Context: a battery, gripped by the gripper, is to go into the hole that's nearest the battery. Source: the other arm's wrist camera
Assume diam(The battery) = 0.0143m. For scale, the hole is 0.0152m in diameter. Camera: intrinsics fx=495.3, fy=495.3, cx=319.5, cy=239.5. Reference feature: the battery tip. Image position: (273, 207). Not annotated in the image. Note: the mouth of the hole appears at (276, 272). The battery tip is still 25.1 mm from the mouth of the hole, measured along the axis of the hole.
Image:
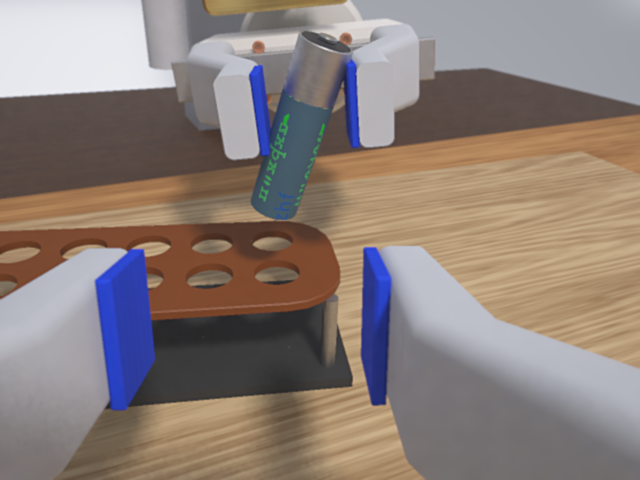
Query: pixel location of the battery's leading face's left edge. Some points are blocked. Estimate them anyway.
(250, 201)

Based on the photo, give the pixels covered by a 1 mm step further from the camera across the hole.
1.6

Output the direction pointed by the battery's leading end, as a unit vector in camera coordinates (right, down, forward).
[-0.31, 0.79, 0.53]

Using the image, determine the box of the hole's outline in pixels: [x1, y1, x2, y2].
[253, 260, 299, 284]

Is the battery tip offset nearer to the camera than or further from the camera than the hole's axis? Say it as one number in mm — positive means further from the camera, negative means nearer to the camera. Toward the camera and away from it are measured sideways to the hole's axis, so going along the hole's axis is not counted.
-3.1

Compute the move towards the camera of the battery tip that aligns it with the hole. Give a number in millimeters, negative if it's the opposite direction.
-3.1

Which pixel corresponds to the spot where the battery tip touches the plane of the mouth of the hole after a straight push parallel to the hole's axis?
(274, 277)

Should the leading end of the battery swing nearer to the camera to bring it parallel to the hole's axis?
Yes

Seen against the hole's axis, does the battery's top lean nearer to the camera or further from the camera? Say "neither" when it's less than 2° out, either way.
Nearer

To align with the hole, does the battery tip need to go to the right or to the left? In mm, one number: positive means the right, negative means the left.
0.9

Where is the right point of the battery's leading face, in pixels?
(296, 212)

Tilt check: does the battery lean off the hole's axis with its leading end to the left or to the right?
Left

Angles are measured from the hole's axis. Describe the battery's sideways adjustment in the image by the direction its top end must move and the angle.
Left, 16°

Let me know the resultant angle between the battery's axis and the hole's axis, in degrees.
17°
